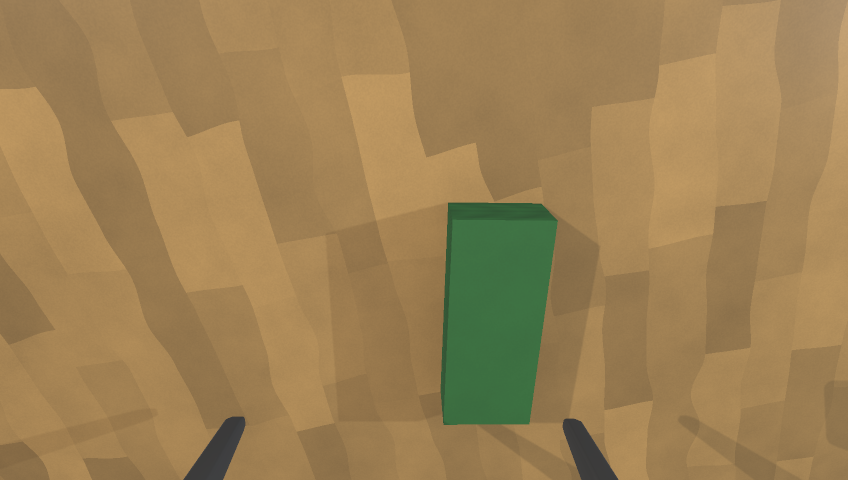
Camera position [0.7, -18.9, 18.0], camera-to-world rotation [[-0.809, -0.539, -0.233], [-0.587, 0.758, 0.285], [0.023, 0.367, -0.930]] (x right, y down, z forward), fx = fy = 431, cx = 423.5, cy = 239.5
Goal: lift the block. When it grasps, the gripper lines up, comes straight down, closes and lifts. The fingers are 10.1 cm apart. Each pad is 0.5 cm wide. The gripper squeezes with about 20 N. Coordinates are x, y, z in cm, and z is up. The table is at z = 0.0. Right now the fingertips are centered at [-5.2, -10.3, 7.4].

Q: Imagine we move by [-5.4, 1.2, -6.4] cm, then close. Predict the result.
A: It's held firmly, and lifts cleanly.

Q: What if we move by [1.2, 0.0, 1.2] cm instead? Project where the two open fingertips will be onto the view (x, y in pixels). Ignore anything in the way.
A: [190, 434] and [545, 436]

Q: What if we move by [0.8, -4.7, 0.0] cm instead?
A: [298, 300] and [654, 306]
